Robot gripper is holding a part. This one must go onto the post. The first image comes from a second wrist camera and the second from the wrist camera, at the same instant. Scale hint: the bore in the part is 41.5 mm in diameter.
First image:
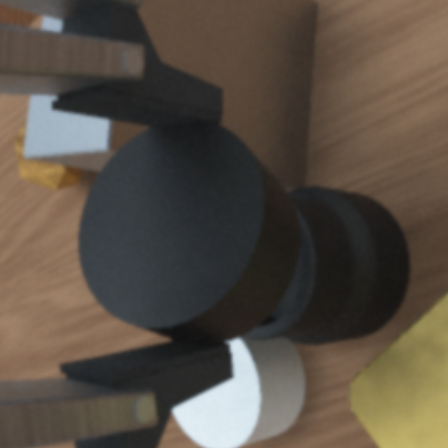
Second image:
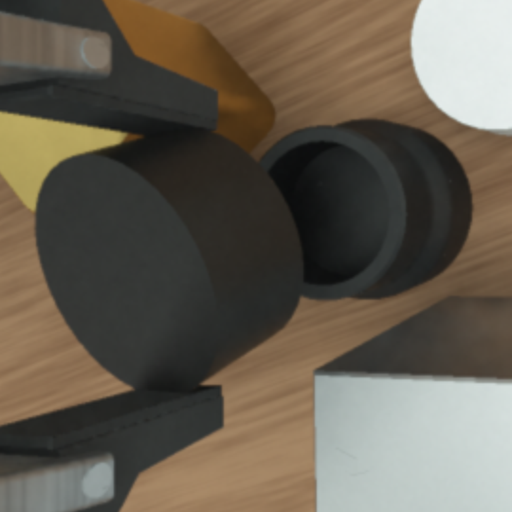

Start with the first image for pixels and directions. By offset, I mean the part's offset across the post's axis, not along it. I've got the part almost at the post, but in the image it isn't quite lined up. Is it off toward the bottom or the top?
top
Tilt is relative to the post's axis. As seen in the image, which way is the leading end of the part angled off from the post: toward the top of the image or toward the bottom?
bottom
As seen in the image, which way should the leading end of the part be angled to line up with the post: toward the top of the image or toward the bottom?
top
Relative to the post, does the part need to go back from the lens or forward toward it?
Back from the lens, 10 mm.
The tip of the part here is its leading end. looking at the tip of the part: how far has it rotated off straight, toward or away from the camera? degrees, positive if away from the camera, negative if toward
+15.3°
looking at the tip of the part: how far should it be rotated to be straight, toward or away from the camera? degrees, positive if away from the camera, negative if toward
-15.3°
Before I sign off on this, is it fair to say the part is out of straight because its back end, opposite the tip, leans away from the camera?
No
